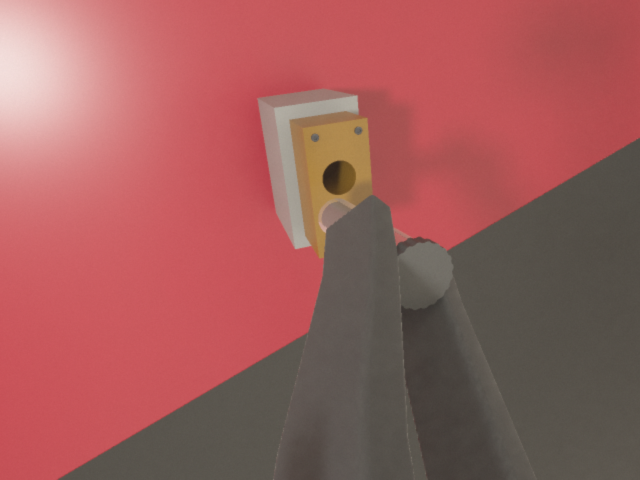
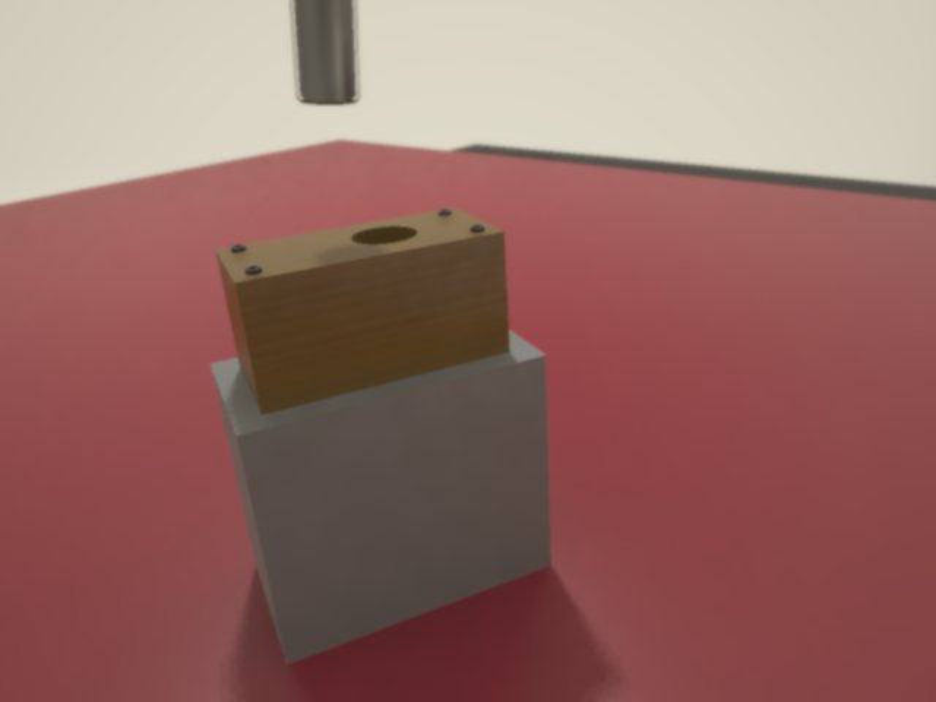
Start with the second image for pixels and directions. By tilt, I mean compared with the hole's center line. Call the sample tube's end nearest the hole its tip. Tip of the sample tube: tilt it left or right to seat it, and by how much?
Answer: Right by 5°

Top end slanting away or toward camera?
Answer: toward

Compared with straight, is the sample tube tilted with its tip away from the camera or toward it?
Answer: It's tilted with its tip away from the camera.

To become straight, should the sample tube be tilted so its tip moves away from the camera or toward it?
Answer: It should be tilted so its tip moves toward the camera.

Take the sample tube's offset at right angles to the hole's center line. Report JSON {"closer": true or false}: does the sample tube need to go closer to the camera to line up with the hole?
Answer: {"closer": true}

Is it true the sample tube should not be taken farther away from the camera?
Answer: Yes

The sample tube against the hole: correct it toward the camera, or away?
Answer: toward the camera

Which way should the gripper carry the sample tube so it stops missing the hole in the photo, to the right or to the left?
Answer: It should carry it to the right.

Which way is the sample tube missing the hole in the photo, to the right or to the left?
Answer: It's missing it to the left.

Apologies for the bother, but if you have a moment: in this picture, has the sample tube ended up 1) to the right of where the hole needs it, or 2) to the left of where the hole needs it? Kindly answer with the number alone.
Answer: 2
